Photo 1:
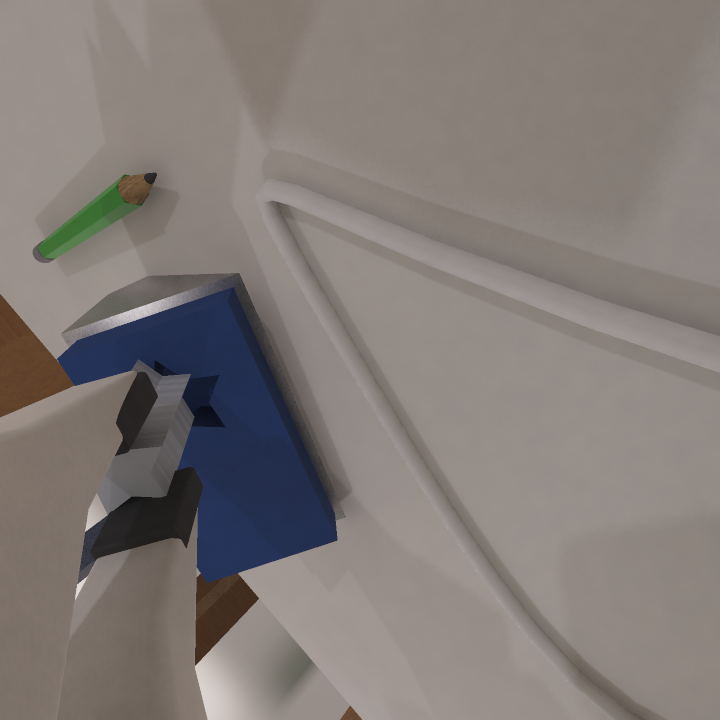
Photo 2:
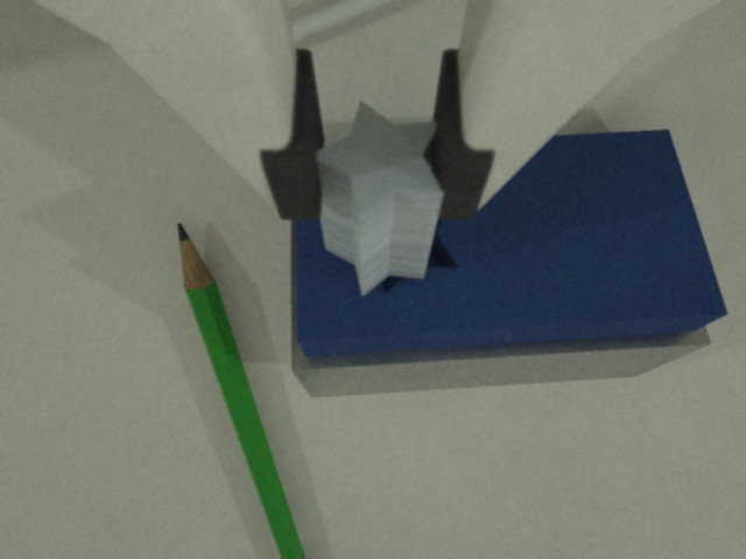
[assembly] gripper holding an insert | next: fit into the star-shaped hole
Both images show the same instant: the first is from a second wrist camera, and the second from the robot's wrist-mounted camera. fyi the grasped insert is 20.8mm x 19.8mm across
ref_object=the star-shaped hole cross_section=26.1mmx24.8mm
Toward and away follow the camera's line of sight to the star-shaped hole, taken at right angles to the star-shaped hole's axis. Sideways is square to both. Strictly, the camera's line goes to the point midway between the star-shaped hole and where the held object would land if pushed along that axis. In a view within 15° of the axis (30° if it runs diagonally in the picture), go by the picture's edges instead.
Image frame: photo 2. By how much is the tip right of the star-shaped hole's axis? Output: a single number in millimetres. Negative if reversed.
-4

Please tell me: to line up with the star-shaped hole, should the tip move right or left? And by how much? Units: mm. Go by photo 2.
4 mm right

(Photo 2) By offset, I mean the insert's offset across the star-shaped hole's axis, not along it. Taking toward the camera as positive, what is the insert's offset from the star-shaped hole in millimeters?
4 mm

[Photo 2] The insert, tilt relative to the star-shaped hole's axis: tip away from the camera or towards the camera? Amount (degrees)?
1 deg towards

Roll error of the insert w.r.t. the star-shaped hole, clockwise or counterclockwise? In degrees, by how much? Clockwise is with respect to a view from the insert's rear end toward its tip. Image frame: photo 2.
4 deg clockwise
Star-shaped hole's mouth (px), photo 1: x=179, y=403
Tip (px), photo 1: x=157, y=395
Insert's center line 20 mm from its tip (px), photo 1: x=134, y=440
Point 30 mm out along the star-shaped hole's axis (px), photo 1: x=147, y=476
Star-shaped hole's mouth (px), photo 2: x=401, y=235
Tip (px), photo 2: x=379, y=249
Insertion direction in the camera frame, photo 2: [0.00, 0.36, 0.93]
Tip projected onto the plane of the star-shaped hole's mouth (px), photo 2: x=379, y=252
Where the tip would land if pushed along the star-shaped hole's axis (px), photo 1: x=158, y=393

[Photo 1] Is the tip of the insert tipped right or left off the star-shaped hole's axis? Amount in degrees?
1 deg left
